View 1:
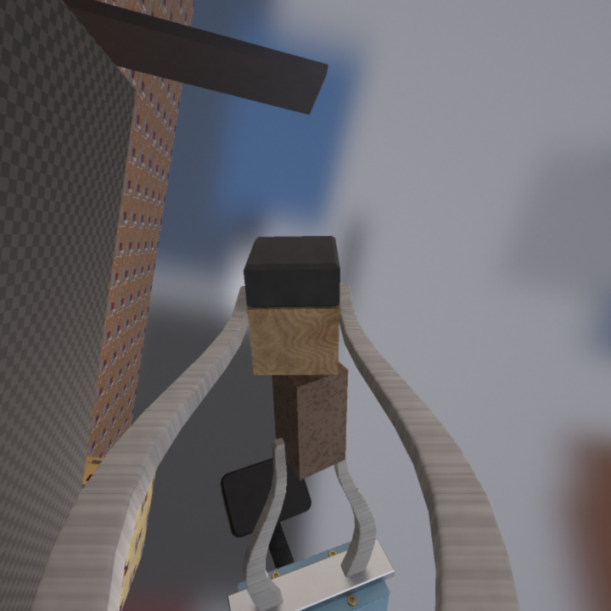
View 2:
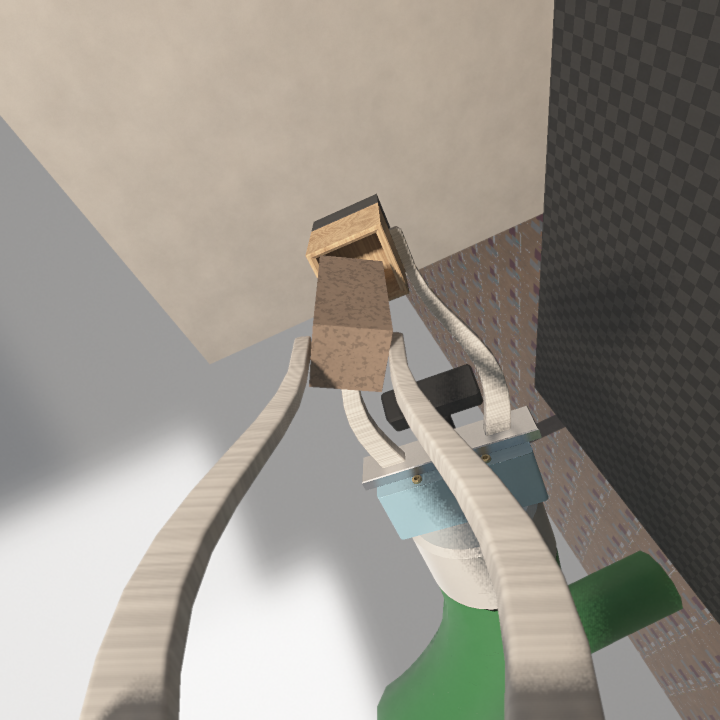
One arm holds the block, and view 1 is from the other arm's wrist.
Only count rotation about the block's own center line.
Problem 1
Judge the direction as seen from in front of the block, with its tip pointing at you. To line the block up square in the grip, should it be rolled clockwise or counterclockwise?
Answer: clockwise
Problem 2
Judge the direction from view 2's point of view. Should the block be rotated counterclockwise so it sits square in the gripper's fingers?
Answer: yes
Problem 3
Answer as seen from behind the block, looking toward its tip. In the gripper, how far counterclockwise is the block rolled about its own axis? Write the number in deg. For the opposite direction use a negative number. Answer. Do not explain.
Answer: -10
